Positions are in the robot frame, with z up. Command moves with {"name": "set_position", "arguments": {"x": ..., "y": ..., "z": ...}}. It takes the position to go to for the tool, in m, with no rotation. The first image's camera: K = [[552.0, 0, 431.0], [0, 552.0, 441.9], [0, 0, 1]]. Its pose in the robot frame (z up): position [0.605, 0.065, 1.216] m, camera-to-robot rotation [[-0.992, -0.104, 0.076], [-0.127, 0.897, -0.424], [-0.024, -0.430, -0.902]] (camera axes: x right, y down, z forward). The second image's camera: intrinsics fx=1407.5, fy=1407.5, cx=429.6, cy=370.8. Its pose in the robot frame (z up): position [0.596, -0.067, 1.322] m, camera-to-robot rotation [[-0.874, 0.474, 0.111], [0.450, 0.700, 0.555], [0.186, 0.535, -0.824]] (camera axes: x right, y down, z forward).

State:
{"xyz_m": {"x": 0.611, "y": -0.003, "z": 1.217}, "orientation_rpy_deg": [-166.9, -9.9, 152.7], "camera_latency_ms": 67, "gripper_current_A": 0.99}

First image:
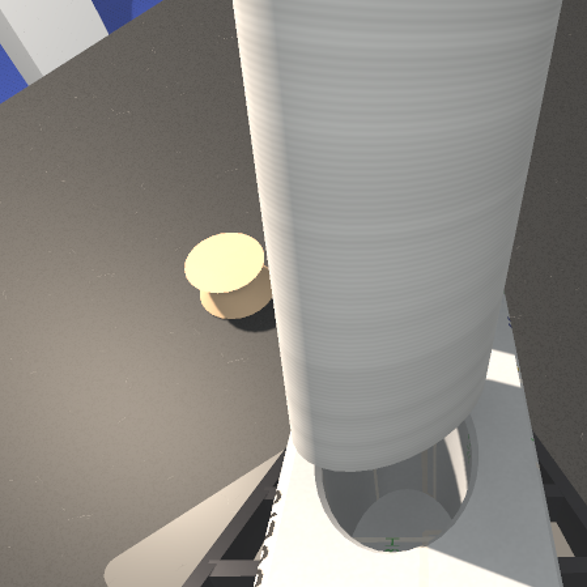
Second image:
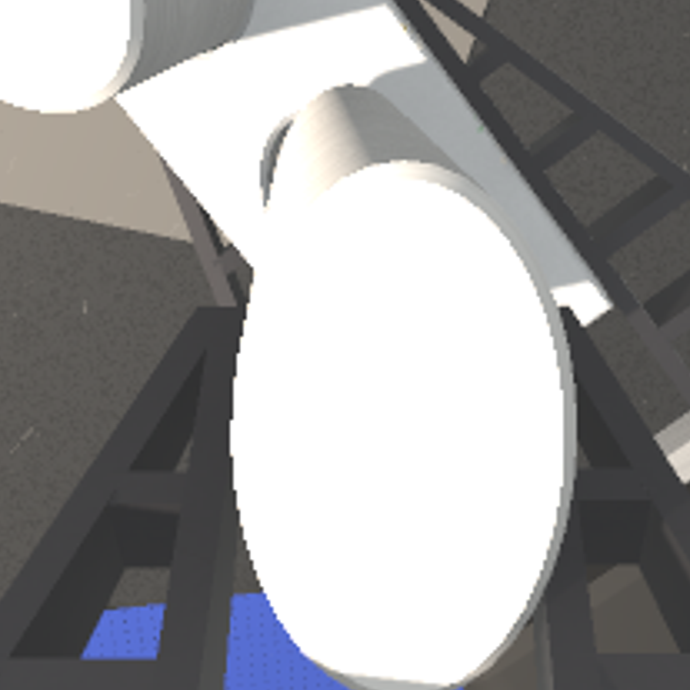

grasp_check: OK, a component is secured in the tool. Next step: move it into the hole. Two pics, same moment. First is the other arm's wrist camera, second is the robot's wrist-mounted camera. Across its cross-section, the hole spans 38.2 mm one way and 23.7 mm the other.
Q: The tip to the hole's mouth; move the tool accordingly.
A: {"name": "set_position", "arguments": {"x": 0.610, "y": 0.003, "z": 1.212}}
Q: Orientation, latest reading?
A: [-166.9, -9.9, 152.7]
